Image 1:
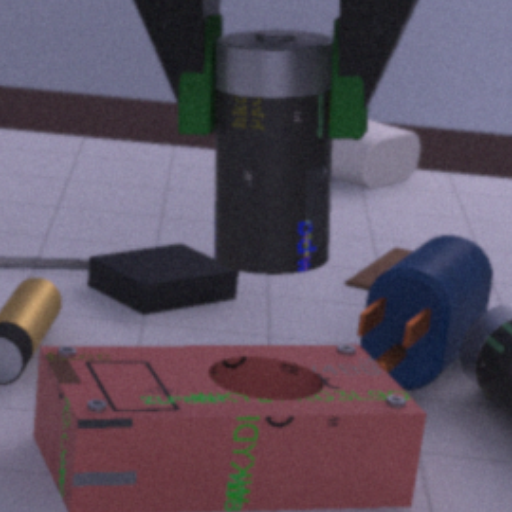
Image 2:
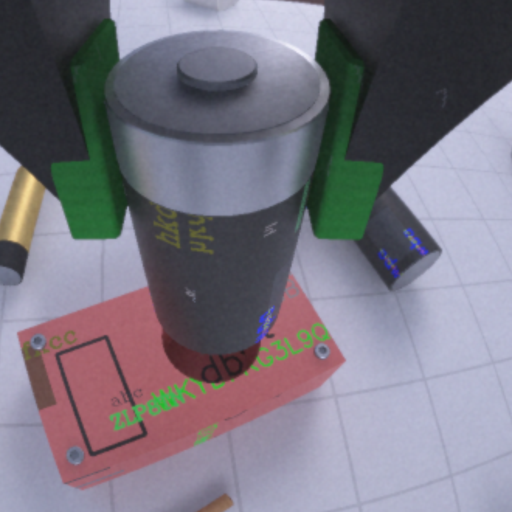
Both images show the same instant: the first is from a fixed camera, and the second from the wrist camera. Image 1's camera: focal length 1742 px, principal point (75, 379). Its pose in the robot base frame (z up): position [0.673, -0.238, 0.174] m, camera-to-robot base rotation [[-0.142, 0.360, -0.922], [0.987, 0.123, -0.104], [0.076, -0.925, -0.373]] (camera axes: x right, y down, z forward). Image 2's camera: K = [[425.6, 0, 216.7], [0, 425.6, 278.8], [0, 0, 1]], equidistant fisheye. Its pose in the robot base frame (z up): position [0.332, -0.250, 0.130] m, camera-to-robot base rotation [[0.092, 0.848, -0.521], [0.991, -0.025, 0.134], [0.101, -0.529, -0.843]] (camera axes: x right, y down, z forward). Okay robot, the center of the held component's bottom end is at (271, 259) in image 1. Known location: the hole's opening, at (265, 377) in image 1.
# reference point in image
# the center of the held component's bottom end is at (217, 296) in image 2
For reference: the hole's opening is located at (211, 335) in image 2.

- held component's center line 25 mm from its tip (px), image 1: (273, 151)
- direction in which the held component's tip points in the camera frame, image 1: [0.02, 0.94, 0.35]
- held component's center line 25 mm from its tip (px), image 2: (217, 214)
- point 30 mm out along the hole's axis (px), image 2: (224, 277)
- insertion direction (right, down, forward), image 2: [-0.10, 0.53, 0.84]
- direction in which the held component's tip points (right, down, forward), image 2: [0.00, 0.54, 0.84]
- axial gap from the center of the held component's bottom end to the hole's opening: 31.0 mm
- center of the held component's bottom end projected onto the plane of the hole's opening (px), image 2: (205, 353)
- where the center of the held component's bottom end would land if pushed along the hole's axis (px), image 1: (255, 384)
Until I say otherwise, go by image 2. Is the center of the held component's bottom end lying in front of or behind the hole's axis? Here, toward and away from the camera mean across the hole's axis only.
in front
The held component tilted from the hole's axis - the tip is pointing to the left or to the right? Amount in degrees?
6 deg right
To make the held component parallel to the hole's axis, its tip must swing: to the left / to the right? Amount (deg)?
6 deg left
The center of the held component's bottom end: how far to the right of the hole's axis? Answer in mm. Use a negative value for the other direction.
-0.7
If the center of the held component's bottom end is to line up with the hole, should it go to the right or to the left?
right
